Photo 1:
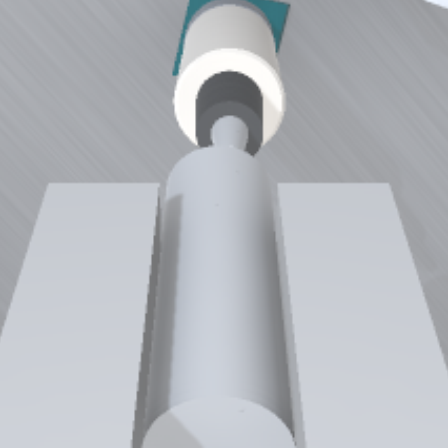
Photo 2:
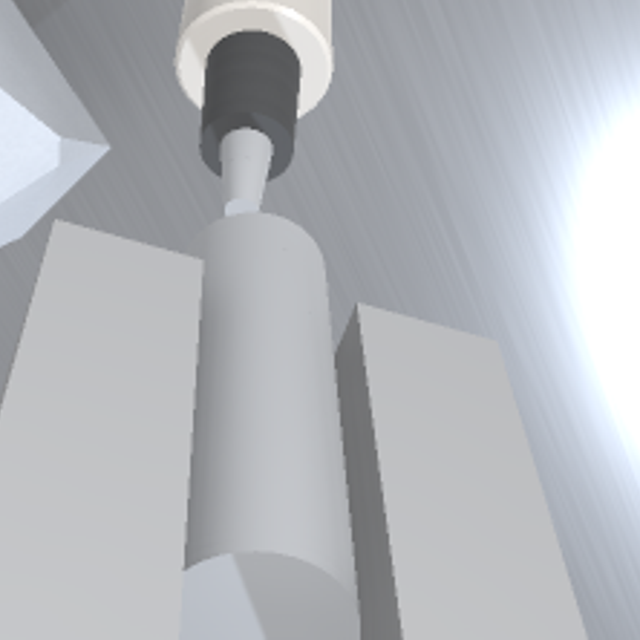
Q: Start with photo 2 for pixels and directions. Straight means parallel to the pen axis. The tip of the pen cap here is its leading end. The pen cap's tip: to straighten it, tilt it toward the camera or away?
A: Toward, by 12°.
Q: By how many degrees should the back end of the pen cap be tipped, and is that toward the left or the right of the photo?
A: 2°, toward the left.
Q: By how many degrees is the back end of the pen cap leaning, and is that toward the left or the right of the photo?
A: 2°, toward the right.
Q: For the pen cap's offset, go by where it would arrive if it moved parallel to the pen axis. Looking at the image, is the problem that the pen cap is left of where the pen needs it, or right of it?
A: It's right of it.
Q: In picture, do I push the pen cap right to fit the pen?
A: No
